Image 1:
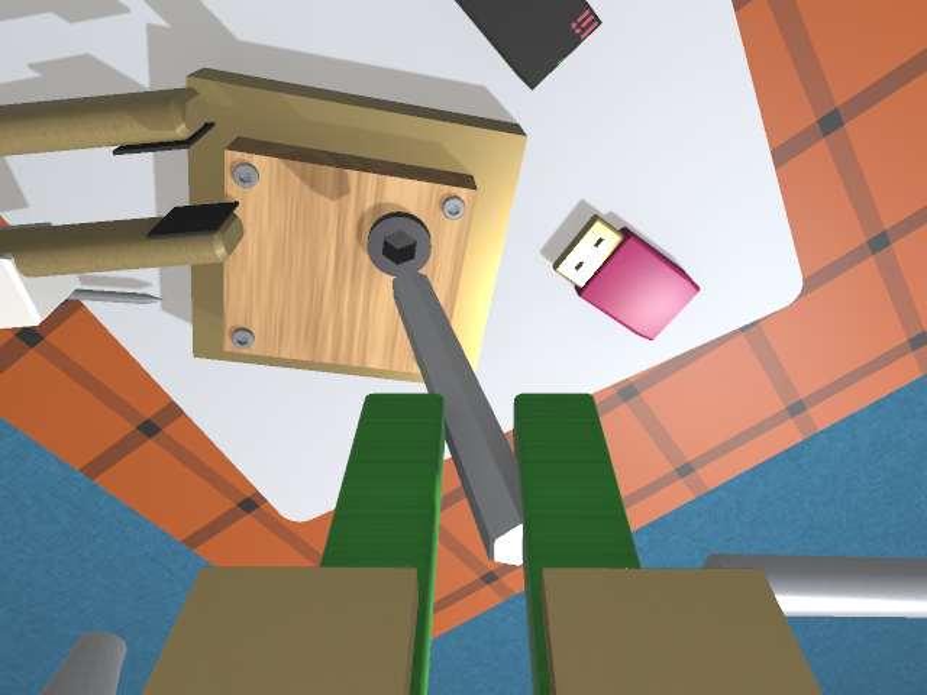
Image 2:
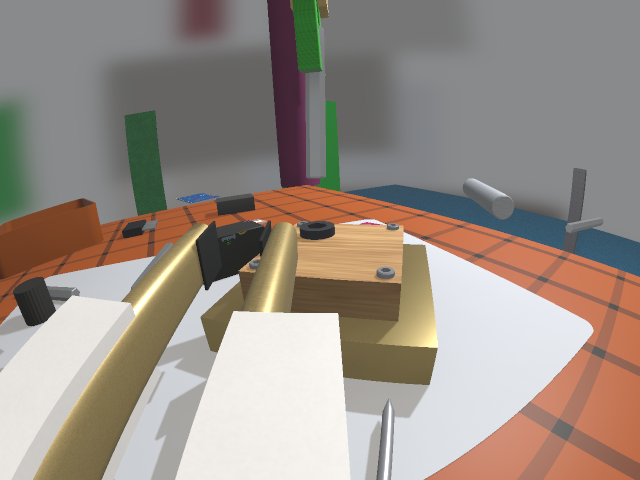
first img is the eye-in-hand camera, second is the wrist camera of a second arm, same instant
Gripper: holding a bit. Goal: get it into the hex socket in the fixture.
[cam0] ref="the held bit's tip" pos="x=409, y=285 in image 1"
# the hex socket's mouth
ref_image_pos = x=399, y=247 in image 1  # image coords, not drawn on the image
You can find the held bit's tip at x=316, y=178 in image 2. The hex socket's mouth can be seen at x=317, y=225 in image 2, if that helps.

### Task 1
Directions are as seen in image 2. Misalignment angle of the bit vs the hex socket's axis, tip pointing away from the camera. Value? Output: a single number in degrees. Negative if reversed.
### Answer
-10
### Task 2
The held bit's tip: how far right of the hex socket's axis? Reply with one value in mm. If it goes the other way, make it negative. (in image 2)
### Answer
1.0
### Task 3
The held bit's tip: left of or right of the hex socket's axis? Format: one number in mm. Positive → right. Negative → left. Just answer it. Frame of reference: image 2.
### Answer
1.0
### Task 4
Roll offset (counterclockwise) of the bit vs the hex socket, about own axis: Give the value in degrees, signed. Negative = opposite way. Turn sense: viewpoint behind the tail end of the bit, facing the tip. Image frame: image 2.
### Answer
11
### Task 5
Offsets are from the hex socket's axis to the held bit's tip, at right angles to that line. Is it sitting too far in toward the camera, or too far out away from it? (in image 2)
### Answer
Too far out away from it
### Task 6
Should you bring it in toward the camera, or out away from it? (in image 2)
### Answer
In toward the camera
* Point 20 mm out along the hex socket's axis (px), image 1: x=398, y=278
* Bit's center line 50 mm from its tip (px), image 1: x=462, y=409
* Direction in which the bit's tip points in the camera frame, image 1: [-0.26, -0.51, 0.82]
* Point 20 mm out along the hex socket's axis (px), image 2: x=314, y=184
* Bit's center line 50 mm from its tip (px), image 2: x=315, y=79
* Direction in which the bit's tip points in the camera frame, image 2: [0.01, 0.99, 0.15]
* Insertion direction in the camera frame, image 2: [0.06, 0.94, 0.33]
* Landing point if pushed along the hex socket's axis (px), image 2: x=318, y=224
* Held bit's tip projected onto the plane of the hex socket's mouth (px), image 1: x=409, y=249
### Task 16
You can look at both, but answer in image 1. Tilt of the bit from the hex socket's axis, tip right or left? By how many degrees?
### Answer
Left, 11 deg
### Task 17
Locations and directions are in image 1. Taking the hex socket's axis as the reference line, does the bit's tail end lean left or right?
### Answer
Right
